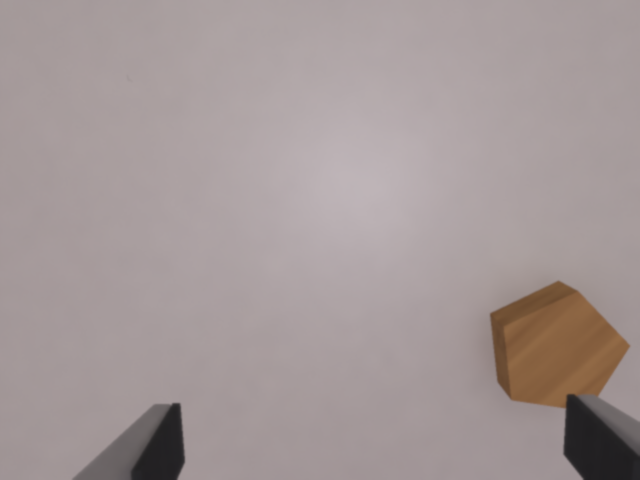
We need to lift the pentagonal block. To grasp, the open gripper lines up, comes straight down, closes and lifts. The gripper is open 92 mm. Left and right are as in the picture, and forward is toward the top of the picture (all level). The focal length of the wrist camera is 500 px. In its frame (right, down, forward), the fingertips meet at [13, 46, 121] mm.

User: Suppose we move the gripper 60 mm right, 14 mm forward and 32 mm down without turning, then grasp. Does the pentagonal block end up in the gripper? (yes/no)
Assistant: yes
